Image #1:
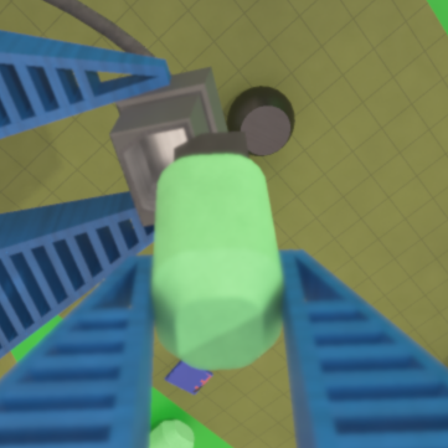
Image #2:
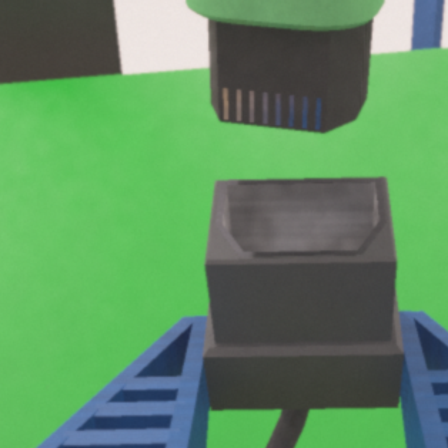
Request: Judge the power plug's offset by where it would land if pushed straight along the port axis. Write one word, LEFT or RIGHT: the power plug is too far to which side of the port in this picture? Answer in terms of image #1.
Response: RIGHT

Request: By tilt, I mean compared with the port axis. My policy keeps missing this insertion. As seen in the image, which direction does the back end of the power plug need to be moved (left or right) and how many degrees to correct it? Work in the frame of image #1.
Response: Left, 9 degrees

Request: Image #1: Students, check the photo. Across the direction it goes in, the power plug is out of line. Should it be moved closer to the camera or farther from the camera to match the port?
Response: Farther

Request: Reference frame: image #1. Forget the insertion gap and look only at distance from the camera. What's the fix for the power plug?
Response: Move it away from the camera.

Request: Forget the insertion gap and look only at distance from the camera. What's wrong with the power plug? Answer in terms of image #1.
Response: Too close to the camera.

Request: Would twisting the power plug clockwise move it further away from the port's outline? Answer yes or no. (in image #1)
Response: Yes

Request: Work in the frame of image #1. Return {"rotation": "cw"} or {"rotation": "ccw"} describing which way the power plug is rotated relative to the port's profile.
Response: {"rotation": "cw"}
